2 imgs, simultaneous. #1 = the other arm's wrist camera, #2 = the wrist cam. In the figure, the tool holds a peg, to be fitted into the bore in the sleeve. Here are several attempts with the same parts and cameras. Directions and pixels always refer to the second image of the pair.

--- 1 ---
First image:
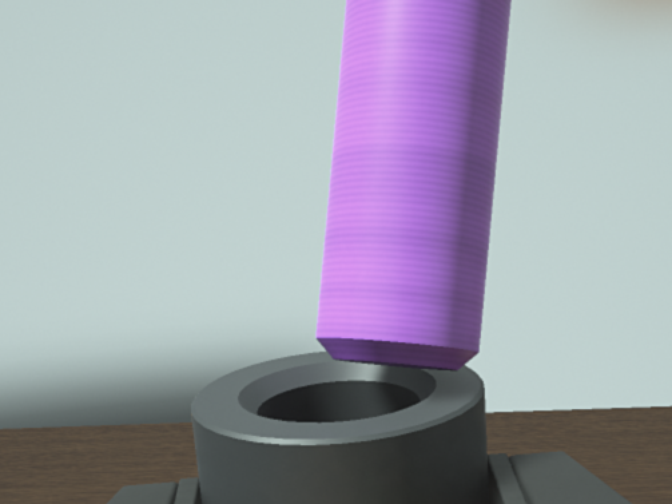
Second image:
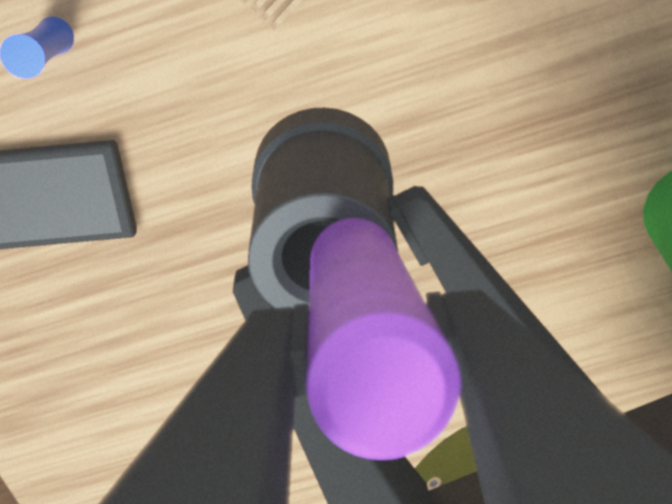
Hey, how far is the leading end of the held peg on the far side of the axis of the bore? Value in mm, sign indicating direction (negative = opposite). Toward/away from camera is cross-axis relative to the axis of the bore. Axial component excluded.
-2

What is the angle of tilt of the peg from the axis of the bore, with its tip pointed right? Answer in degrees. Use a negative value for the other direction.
-1

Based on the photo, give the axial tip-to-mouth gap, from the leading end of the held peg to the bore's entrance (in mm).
2

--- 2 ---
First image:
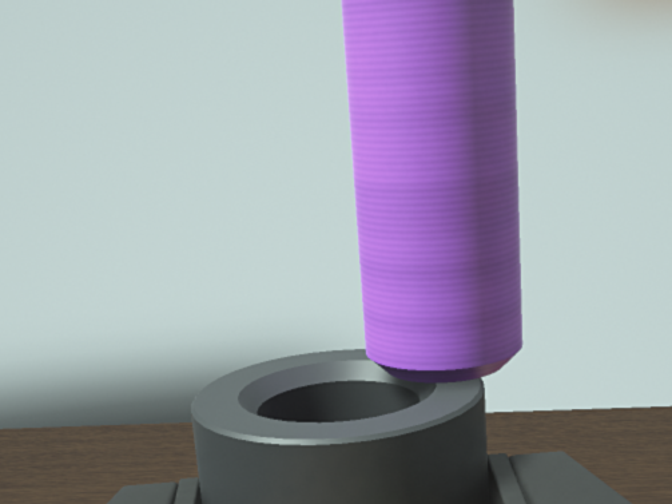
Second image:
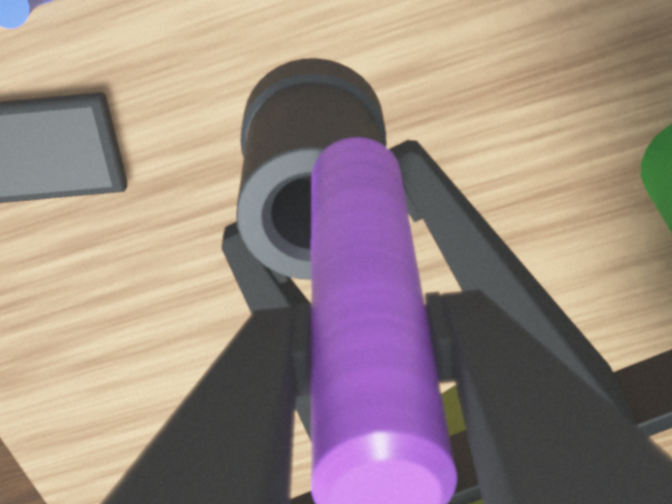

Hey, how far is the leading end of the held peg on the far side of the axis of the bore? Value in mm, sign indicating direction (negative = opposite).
-10

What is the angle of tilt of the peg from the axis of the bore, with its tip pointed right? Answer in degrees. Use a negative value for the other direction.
0

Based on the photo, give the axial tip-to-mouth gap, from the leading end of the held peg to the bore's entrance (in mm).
0

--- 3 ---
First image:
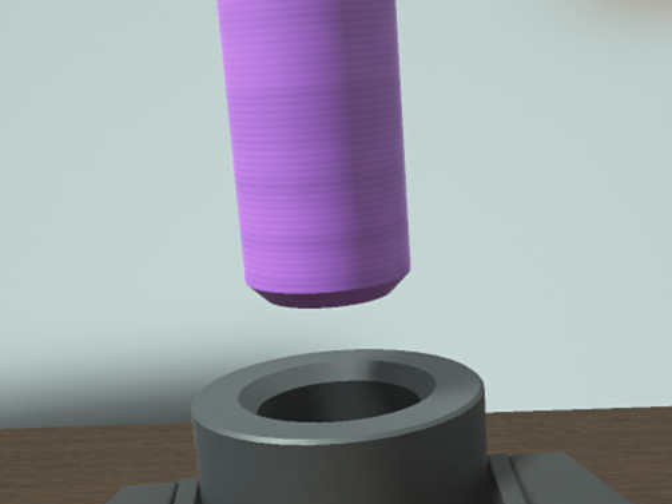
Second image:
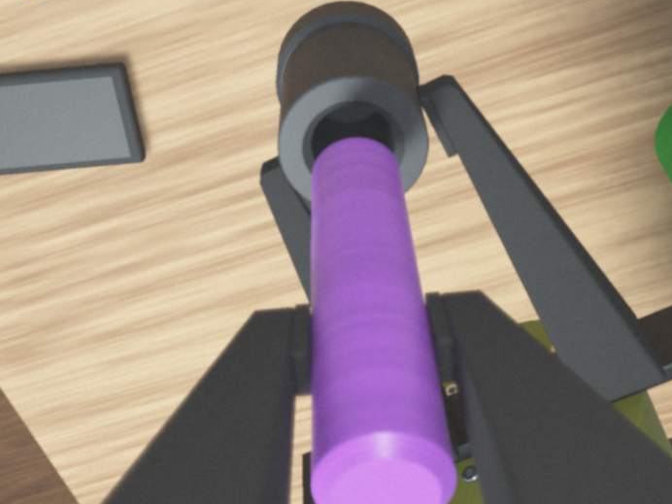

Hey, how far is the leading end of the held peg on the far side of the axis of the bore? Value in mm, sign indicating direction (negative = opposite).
0

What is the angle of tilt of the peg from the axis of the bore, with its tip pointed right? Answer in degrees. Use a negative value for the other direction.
0

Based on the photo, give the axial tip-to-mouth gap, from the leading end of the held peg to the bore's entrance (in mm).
10

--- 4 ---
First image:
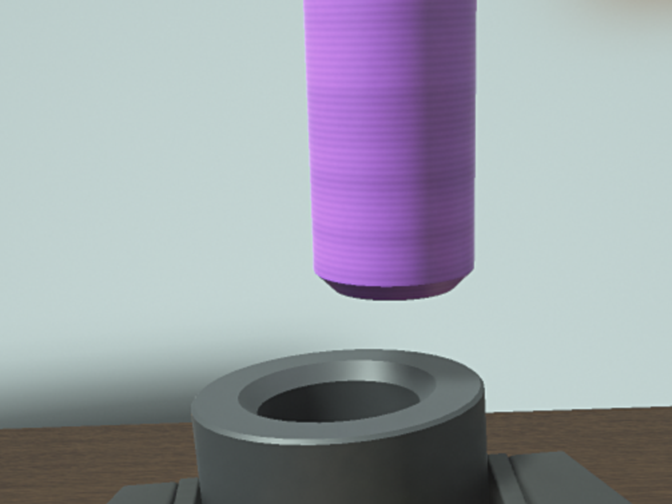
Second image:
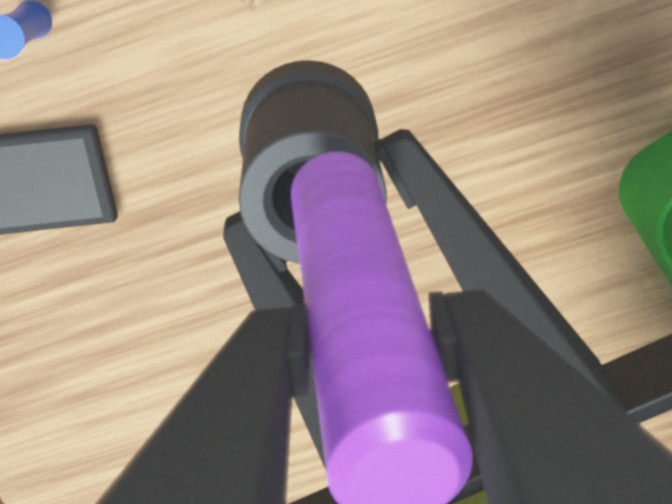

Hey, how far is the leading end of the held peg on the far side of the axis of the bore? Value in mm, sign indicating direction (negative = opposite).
-7

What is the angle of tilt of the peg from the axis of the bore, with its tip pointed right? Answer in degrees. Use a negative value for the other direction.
-3

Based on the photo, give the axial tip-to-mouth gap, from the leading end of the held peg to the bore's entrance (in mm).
9

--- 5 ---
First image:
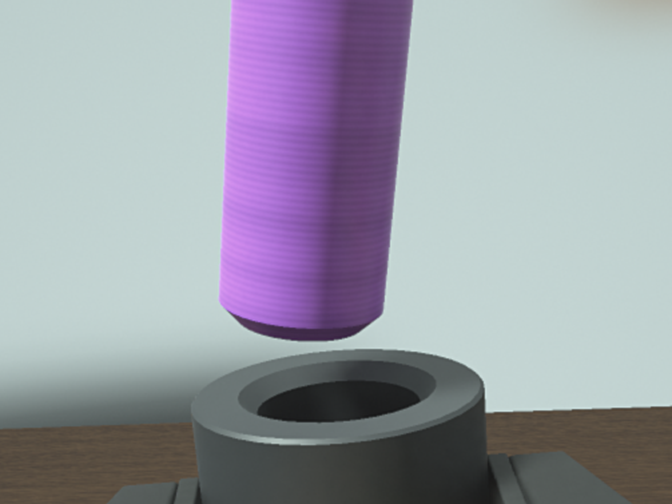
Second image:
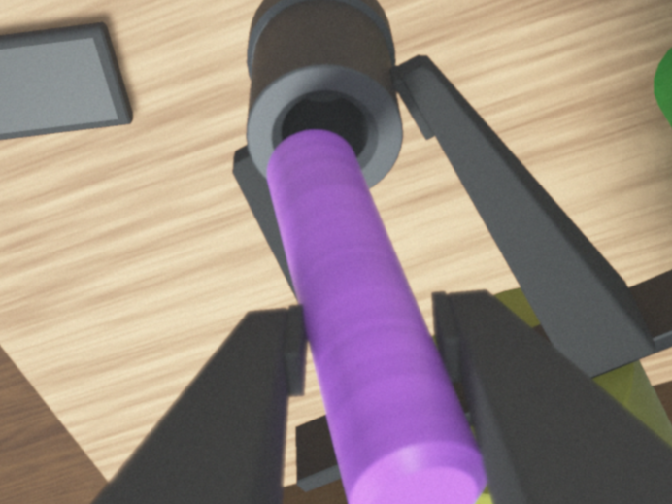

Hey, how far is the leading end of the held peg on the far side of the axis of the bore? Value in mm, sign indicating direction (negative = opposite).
1

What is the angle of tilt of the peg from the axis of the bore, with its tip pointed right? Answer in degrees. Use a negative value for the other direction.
-9

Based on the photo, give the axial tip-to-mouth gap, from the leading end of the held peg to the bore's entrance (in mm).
7
